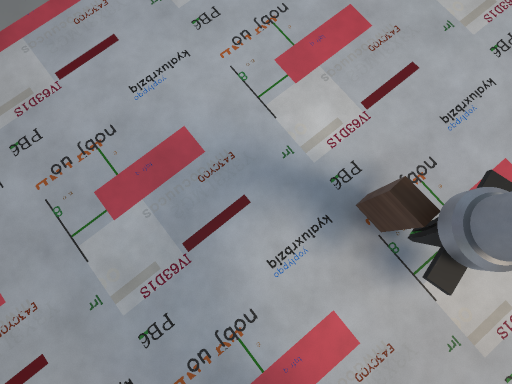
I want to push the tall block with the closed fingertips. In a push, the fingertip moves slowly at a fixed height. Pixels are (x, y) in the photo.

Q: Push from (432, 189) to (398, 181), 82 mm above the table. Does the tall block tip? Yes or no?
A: Yes
